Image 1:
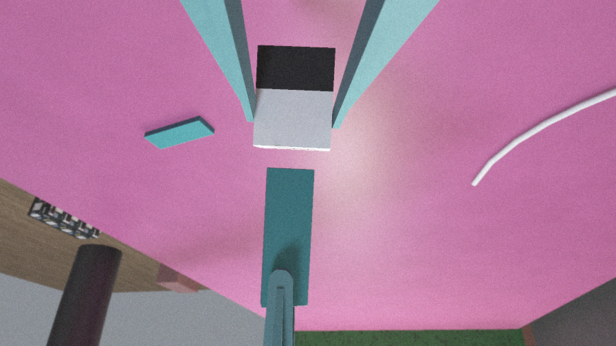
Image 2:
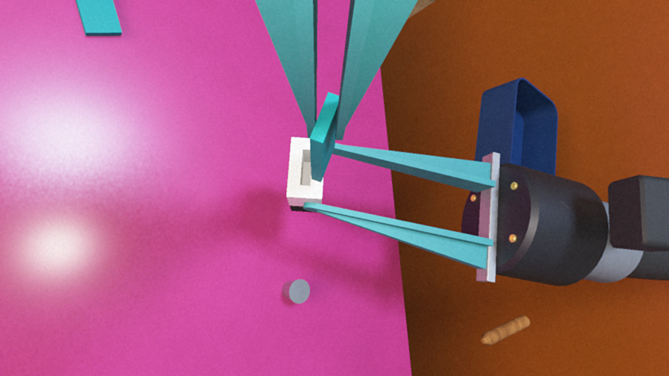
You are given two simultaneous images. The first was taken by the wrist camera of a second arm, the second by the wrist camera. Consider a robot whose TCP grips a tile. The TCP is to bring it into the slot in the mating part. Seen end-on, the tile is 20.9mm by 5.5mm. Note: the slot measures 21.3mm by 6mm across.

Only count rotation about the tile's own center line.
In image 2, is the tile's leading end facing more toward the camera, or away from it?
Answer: Away
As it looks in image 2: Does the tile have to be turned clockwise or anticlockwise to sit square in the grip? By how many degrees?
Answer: Anticlockwise, 16.9 degrees
